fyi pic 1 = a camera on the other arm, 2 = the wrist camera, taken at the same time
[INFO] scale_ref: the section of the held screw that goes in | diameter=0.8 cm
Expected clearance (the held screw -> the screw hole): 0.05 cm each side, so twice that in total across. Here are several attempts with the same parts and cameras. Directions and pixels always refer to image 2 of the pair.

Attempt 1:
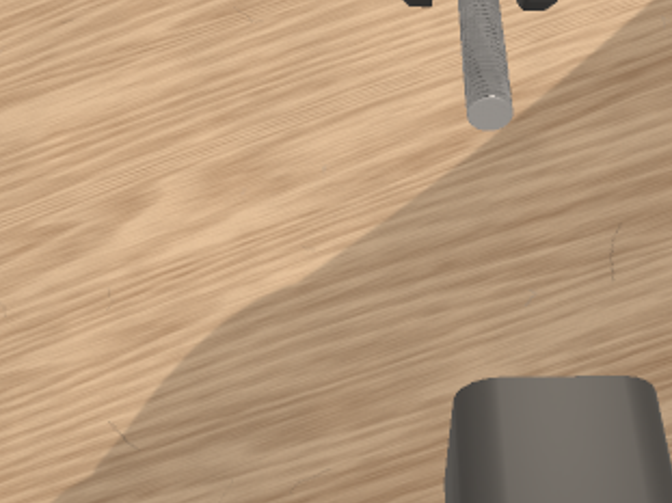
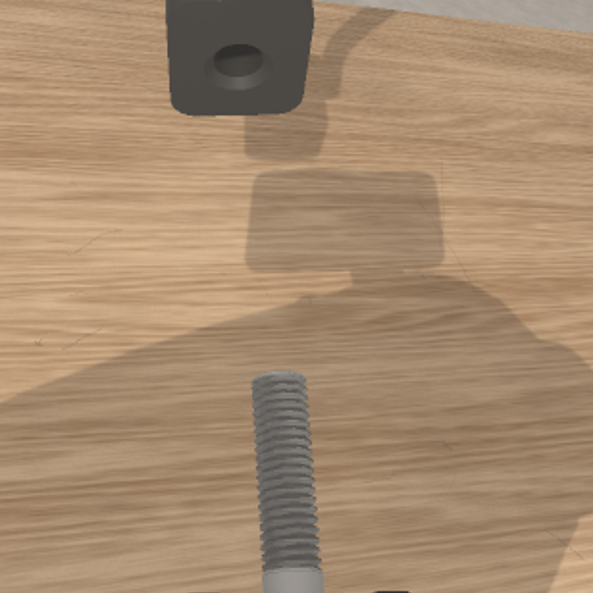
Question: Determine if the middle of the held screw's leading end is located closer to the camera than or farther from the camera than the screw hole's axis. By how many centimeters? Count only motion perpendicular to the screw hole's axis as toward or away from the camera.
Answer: Closer, 0.23 cm
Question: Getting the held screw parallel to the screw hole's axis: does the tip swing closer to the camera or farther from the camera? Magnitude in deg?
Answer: 0°
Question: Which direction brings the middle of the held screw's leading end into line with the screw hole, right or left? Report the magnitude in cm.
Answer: Left, 0.30 cm
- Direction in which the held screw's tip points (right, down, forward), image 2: [-0.03, -0.87, 0.49]

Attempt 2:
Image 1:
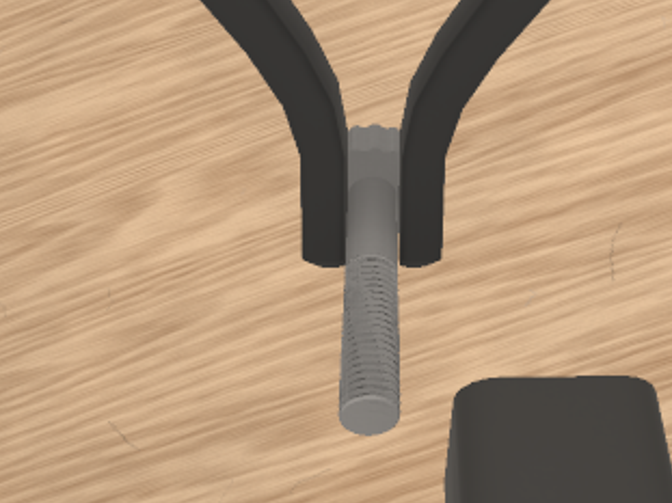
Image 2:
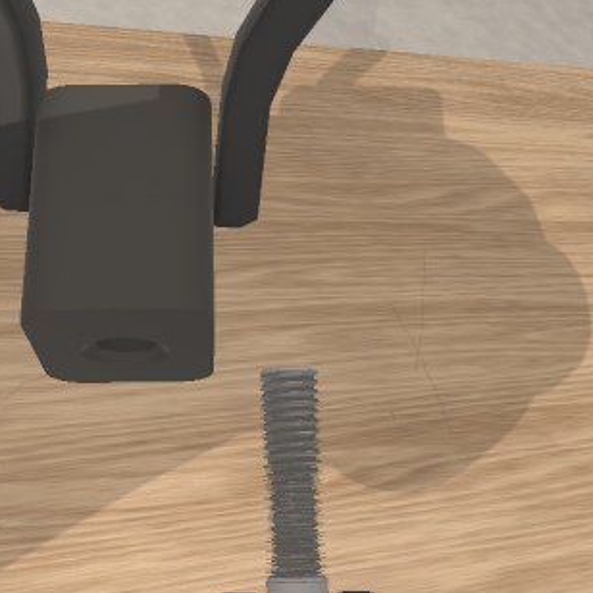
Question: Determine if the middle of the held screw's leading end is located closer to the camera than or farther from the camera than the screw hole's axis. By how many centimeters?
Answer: Closer, 0.20 cm
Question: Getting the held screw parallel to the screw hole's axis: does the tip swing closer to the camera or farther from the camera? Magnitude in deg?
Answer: Farther, 8°
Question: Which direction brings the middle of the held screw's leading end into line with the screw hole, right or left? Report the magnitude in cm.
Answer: Left, 2.21 cm
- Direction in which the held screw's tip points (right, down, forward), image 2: [-0.01, -0.95, 0.30]

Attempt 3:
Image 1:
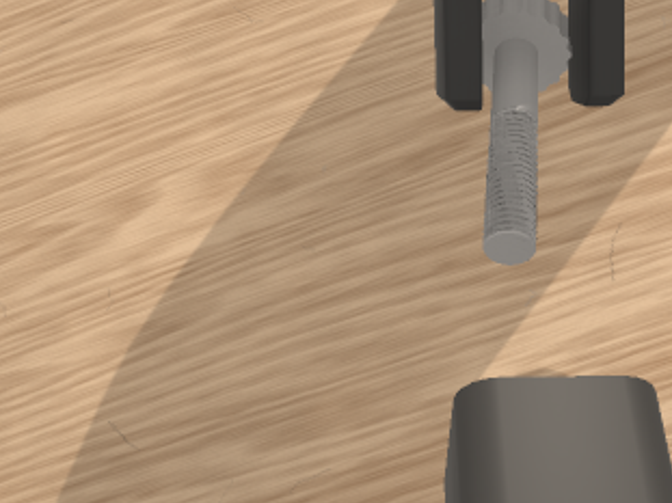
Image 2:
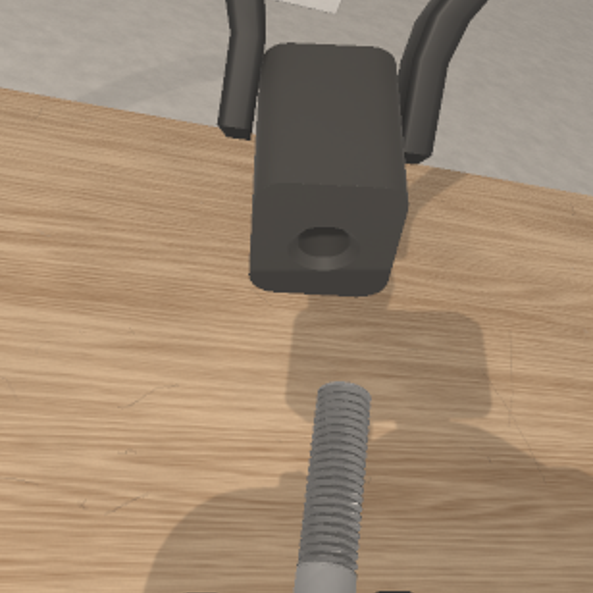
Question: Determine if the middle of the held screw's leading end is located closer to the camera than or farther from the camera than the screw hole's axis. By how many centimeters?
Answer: Closer, 0.36 cm
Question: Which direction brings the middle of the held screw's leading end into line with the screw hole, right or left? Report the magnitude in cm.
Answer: Left, 0.27 cm
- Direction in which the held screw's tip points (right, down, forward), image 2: [0.18, -0.78, 0.60]

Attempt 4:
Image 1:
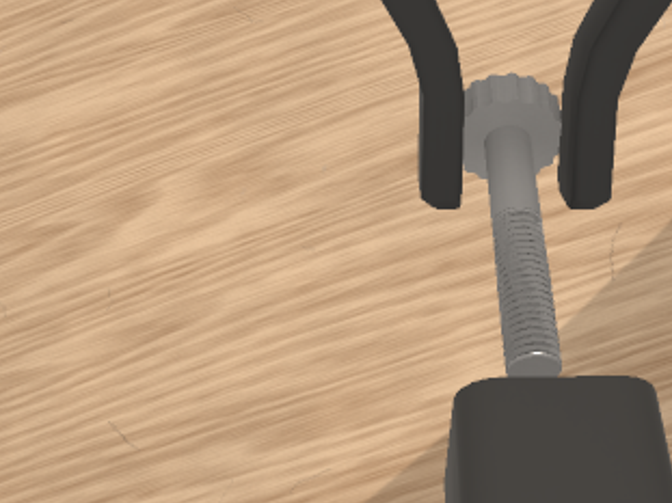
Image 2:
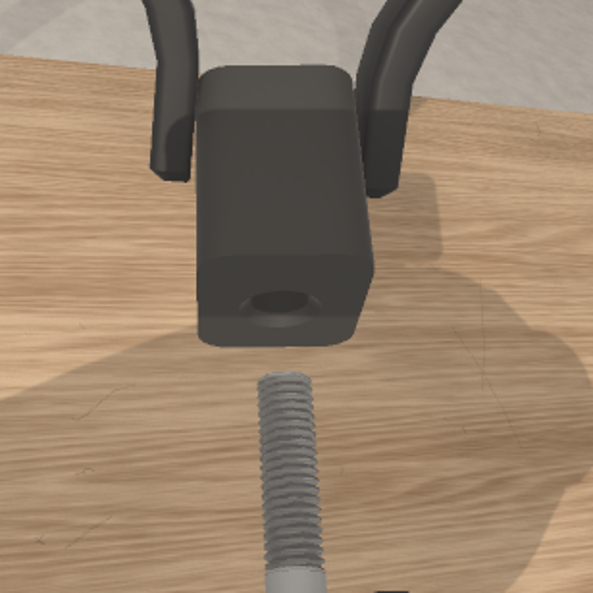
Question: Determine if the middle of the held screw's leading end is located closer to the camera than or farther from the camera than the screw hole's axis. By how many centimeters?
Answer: 0.00 cm
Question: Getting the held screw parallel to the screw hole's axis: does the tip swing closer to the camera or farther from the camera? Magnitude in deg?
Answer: 0°
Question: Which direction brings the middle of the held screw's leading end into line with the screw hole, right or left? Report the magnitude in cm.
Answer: 0.00 cm
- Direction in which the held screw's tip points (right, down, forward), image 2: [-0.01, -0.86, 0.51]
